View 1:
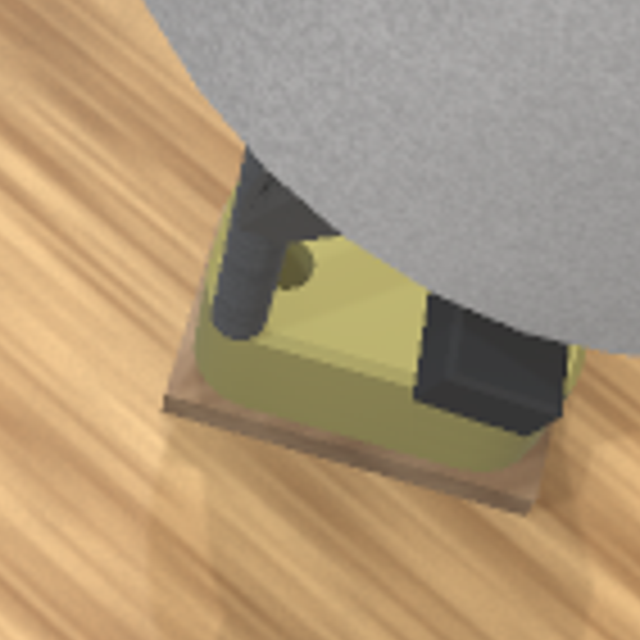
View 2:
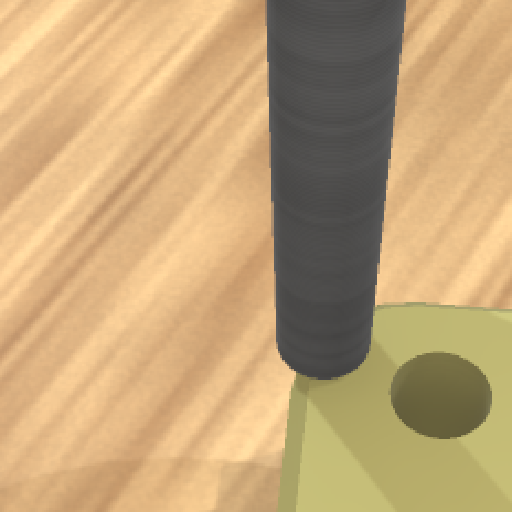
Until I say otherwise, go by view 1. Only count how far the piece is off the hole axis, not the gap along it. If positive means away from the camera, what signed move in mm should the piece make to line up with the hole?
+8.9 mm
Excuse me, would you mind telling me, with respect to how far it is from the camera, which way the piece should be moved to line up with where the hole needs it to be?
Farther from the camera
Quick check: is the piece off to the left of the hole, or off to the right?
It's off to the left.
